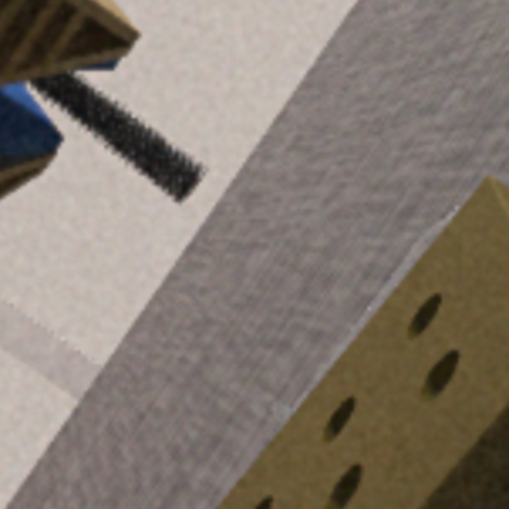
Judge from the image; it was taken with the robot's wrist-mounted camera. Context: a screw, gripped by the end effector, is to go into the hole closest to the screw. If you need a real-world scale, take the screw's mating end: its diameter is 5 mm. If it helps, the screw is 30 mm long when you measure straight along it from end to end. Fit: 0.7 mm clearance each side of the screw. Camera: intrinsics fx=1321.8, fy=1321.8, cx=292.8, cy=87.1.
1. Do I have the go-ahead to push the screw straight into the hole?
No. Move the screw 1.2 mm down in the image and 1.5 mm closer to the camera. Then guide it straight in.
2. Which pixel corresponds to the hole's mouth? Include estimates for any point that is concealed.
(439,376)
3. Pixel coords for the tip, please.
(193,186)
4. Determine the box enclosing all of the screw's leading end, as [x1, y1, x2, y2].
[178, 167, 208, 205]
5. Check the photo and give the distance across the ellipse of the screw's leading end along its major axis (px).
48
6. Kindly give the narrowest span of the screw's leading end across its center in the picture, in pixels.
6
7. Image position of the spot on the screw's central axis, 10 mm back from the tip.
(113,125)
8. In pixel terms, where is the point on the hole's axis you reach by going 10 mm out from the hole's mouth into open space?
(362,320)
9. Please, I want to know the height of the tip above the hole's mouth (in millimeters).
31.7
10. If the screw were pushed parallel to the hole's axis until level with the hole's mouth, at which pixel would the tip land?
(441,363)
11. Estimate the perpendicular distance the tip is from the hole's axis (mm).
1.9
